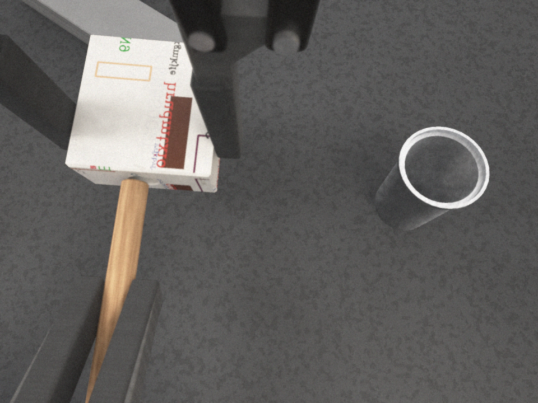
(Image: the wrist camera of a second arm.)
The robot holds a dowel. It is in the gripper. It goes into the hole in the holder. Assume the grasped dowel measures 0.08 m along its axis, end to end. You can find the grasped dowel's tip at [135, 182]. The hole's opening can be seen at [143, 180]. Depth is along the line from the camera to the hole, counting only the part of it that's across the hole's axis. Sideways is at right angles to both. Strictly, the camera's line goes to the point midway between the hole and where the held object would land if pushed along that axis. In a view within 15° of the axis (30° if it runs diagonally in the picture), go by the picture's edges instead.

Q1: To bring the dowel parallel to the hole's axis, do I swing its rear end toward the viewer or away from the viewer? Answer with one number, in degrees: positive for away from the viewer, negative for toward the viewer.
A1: 0.3
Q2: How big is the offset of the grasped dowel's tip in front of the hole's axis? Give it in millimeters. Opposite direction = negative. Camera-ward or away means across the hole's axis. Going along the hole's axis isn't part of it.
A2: 2
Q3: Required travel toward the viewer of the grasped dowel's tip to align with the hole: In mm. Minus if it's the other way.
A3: -2
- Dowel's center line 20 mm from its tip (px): [126, 242]
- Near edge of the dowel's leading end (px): [135, 179]
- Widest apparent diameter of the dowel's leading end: 24 px
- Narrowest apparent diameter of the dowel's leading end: 5 px
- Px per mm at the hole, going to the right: 3.1
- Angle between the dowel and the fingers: 34.1°
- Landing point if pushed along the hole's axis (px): [136, 178]
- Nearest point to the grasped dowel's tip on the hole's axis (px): [143, 184]
